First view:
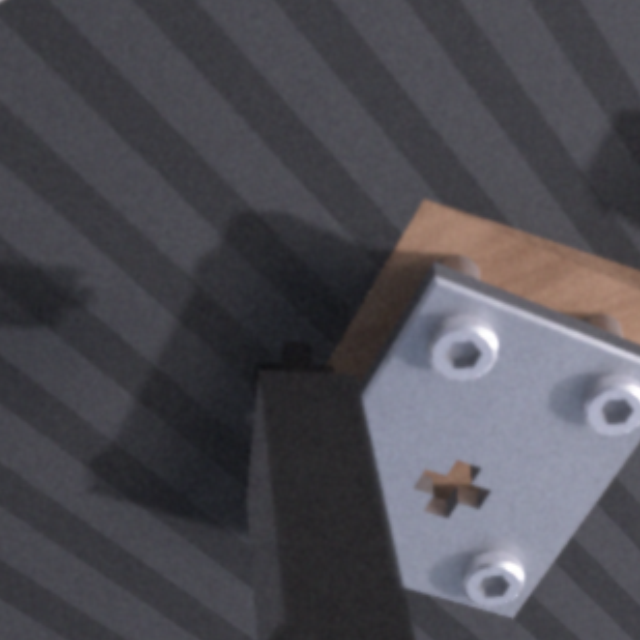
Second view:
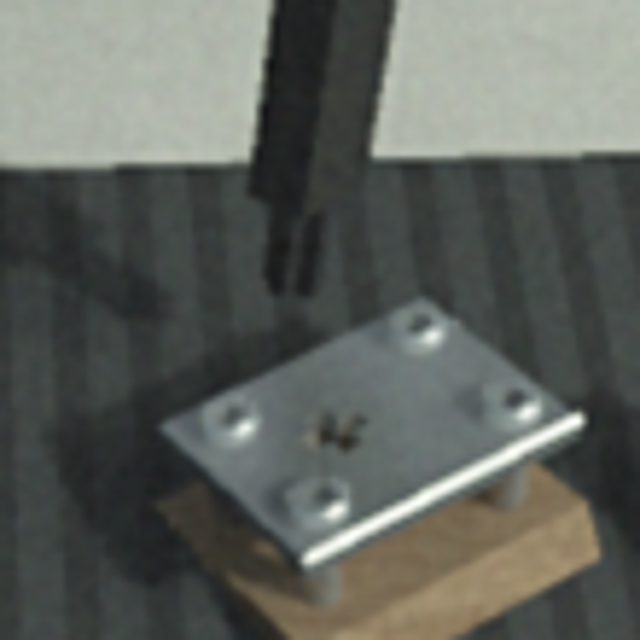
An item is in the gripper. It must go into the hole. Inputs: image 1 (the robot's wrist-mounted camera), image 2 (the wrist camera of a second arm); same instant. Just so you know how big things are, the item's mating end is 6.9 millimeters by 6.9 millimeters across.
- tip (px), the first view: [292, 374]
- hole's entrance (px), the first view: [452, 489]
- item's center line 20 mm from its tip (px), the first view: [308, 486]
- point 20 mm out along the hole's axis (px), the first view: [465, 632]
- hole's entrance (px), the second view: [335, 430]
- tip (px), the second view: [291, 285]
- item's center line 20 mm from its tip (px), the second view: [317, 116]
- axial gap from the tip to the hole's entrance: 2.9 mm
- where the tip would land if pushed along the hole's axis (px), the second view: [291, 307]
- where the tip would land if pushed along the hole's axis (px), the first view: [293, 355]

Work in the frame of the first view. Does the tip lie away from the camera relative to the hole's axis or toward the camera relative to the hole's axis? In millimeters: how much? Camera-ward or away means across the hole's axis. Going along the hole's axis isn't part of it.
17.4 mm toward

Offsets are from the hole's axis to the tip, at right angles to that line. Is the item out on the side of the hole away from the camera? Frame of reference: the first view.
No

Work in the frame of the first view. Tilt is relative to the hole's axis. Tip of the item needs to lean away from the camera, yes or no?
No

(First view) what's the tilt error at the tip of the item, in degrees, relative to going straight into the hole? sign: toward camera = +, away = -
-9°

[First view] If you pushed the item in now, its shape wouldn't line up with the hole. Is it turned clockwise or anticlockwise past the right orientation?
It's turned anticlockwise past it.

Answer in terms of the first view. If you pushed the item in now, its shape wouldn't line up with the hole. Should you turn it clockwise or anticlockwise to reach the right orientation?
Turn it clockwise.

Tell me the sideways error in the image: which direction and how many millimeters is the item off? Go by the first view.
Left, 14.5 mm

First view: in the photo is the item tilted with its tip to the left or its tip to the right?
left

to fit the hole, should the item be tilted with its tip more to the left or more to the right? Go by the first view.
right

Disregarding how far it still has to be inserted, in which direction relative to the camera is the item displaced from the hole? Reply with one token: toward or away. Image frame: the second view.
away
